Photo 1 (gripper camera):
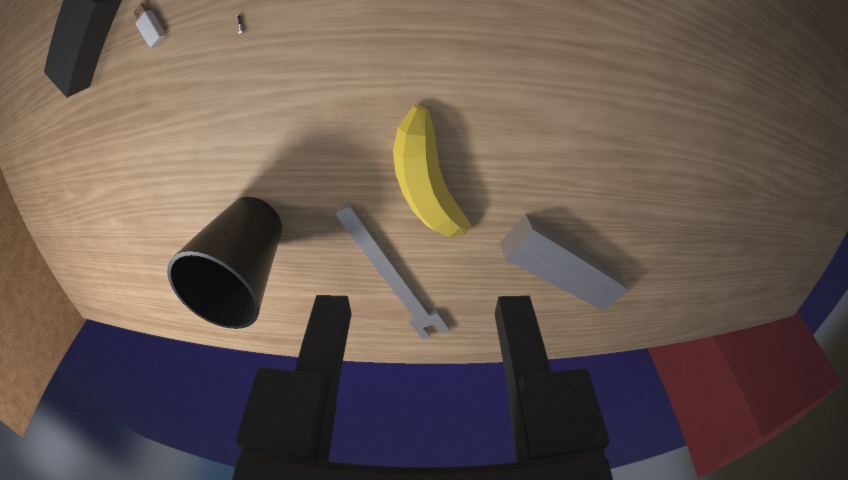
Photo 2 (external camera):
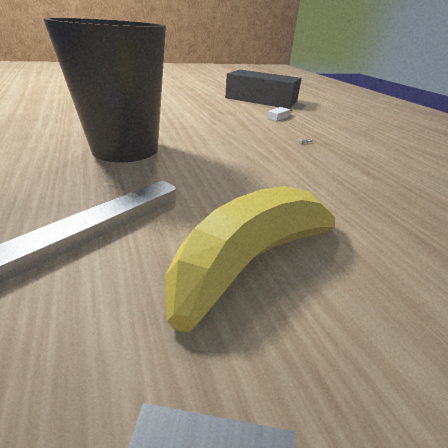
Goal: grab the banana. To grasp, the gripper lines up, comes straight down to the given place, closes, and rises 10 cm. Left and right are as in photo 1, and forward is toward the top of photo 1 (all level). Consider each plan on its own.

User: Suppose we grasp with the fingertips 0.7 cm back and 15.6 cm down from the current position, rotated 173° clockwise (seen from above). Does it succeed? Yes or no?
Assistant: Yes

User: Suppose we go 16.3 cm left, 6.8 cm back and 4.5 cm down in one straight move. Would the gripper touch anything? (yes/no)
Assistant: no

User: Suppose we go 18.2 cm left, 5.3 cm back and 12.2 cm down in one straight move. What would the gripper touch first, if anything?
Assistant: The cup
